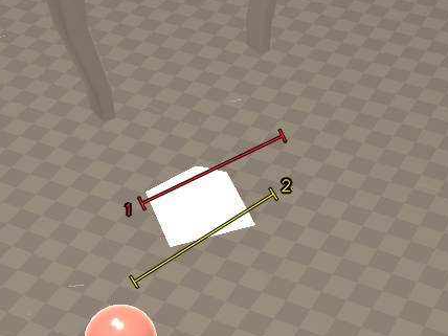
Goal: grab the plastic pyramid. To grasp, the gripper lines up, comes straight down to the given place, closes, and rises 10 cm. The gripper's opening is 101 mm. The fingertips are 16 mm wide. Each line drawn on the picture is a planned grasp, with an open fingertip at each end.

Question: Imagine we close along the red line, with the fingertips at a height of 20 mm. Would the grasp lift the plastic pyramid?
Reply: No.
